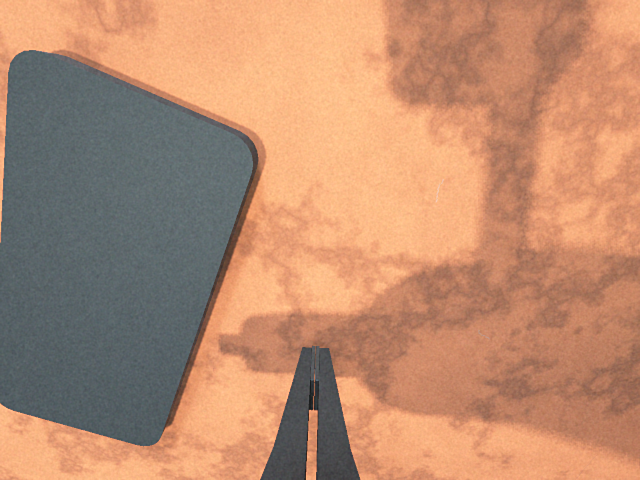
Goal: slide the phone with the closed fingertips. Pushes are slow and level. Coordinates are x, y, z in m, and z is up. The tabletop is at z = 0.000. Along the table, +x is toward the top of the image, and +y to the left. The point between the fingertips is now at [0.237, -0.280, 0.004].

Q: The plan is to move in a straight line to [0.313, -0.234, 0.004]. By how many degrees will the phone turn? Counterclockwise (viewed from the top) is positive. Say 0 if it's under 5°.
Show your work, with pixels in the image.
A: The push goes from [315, 360] to [177, 182].
In the image, it goes mostly up.
The center of mass is at [109, 292].
The push's line passes right of the center of mass.
Pushing up, right of the center of mass, turns it counterclockwise.
Answer: 19

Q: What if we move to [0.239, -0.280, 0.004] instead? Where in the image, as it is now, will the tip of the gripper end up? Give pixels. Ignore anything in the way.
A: [315, 356]

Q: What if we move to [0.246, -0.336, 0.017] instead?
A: [463, 366]
